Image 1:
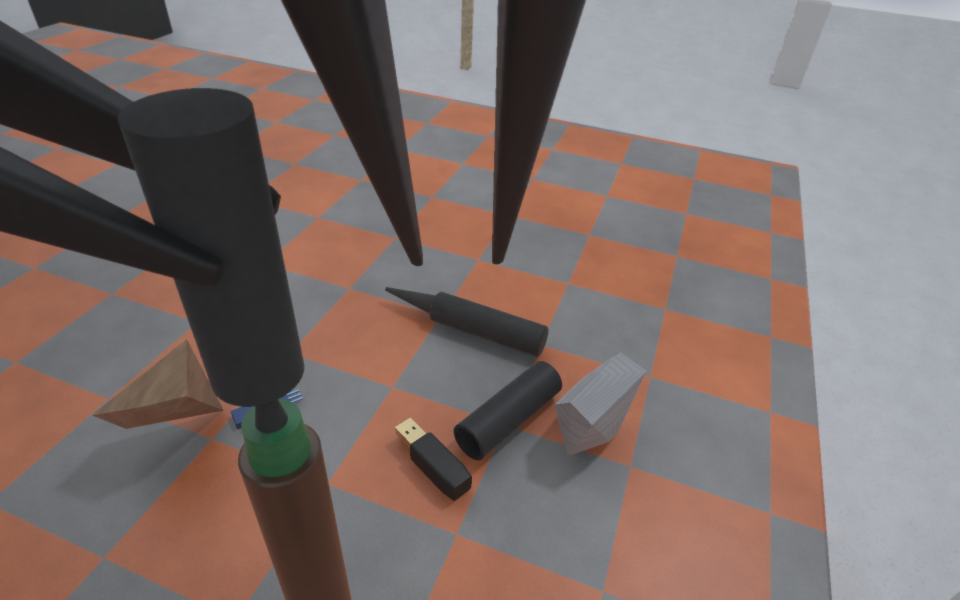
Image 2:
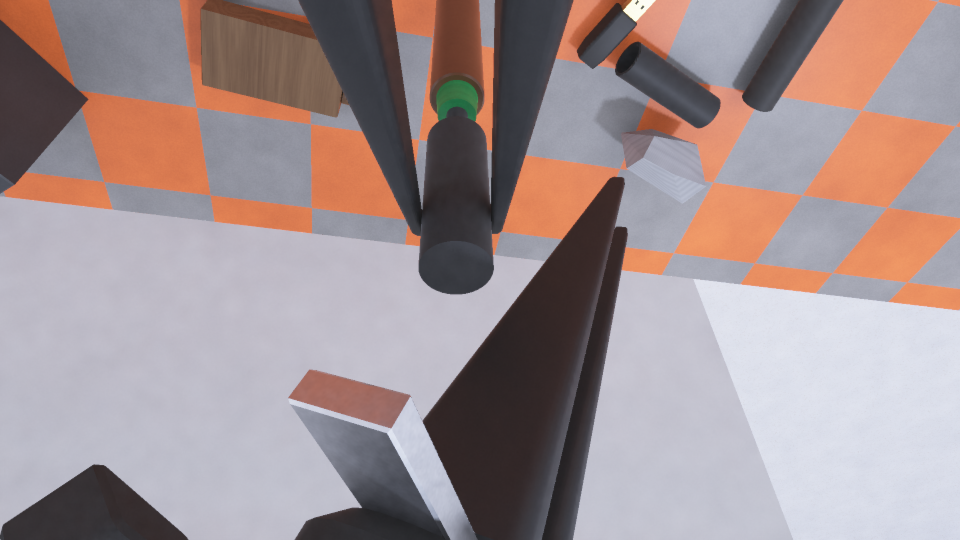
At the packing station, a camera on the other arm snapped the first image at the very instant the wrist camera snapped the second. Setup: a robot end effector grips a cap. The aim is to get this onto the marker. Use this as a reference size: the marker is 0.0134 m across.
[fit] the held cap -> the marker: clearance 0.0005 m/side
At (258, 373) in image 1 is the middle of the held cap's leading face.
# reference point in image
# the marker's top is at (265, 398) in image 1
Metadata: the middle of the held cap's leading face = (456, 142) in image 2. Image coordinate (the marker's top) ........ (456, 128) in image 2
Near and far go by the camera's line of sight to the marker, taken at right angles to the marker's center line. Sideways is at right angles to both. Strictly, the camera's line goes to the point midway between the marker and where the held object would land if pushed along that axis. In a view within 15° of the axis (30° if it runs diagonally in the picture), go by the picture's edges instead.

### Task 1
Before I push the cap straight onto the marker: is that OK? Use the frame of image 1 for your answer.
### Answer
Yes. It's lined up and straight, so guide it straight on.
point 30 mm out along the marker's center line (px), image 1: (233, 281)
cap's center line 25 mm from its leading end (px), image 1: (231, 270)
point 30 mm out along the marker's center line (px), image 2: (456, 189)
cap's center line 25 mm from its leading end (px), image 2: (456, 194)
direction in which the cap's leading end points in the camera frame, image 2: [-0.02, -0.70, 0.71]
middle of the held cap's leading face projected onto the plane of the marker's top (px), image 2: (456, 128)
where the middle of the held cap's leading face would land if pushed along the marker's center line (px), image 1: (265, 398)
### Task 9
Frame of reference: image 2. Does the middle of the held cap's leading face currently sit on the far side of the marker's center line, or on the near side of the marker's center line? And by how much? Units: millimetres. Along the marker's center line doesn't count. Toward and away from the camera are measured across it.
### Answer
0.0 mm
